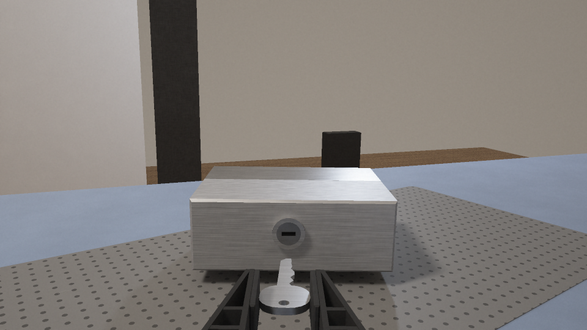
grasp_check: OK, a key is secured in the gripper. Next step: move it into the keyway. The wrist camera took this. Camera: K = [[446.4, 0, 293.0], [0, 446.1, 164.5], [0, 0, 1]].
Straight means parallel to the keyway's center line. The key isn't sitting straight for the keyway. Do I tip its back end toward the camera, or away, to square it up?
Away
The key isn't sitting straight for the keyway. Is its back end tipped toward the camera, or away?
Toward
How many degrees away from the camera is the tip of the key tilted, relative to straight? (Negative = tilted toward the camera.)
3°
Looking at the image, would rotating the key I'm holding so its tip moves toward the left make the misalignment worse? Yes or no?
No
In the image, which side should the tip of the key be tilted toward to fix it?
Left
